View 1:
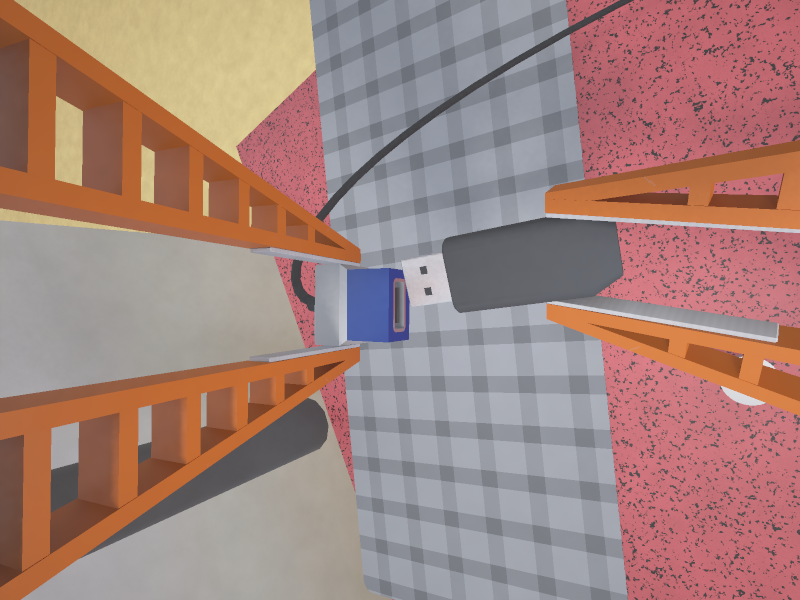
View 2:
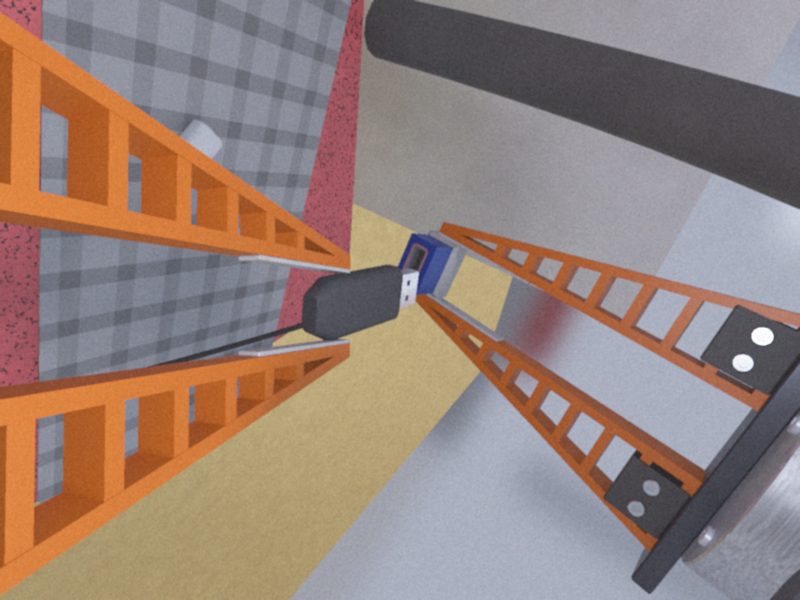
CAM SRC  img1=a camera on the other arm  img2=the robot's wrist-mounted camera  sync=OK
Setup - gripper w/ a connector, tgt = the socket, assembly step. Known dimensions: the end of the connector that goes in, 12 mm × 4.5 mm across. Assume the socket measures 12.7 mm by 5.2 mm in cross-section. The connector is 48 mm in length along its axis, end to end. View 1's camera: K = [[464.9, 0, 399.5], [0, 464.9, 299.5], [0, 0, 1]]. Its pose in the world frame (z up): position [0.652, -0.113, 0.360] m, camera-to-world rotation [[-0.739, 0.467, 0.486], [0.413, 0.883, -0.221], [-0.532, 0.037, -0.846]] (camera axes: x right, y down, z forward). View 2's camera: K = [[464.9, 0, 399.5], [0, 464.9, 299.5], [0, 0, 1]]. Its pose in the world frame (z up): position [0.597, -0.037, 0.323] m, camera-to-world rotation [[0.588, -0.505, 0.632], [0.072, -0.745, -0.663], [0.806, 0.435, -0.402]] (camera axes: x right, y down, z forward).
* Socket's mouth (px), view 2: [413, 263]
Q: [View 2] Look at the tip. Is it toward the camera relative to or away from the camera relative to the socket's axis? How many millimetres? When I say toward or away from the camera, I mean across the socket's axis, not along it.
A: Toward, 2 mm
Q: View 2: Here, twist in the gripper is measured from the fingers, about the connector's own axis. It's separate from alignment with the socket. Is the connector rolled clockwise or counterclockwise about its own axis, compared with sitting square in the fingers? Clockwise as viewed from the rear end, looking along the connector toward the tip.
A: Clockwise
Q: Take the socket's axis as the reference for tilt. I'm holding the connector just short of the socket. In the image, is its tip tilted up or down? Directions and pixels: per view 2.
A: Up
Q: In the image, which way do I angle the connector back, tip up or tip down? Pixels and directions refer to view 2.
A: Tip down
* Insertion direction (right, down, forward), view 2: [0.54, -0.06, 0.84]
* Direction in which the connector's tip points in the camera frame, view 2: [0.59, -0.17, 0.79]
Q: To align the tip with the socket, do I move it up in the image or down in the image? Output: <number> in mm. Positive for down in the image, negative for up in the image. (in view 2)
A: -8
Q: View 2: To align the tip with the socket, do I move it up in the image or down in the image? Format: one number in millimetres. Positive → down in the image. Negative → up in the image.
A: -8
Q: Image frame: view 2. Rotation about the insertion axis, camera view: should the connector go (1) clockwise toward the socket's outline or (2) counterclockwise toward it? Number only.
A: 1
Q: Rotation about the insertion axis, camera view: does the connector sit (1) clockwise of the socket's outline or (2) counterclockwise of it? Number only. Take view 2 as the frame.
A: 2
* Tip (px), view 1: [408, 282]
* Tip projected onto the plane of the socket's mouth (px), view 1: [388, 282]
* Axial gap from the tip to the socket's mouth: 6 mm
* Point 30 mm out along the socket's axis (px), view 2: [363, 263]
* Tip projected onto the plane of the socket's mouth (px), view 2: [420, 285]
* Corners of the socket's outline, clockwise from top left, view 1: [394, 281], [404, 282], [403, 328], [394, 329]
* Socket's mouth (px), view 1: [399, 305]
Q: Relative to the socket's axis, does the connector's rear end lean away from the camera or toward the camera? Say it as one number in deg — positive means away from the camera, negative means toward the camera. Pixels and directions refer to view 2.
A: +4
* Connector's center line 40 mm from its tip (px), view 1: [575, 255]
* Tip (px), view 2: [411, 286]
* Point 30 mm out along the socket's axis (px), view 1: [510, 305]
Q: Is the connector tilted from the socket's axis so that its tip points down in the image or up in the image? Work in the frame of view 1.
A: Down
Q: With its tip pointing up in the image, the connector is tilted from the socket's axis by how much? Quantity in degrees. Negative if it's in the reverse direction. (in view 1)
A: -7
